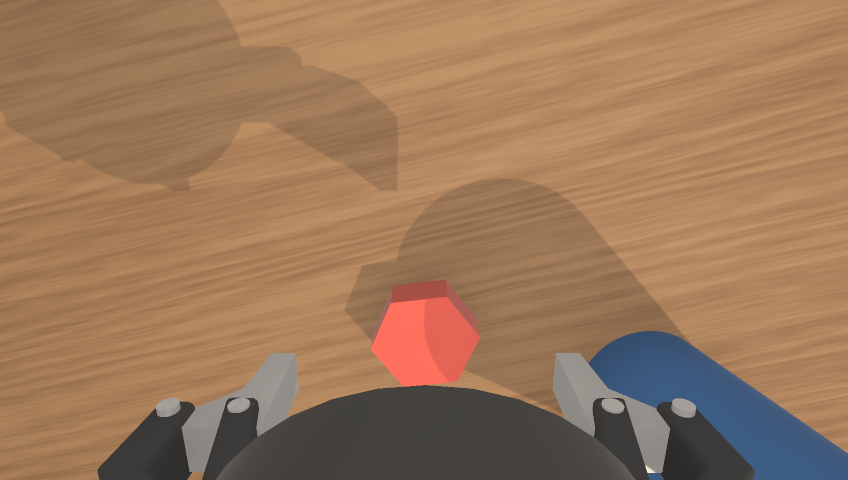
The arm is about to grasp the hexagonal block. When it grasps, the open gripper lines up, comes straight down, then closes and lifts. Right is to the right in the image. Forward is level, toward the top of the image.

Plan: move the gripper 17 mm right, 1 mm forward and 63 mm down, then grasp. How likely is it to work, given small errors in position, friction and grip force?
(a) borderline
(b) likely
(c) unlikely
c
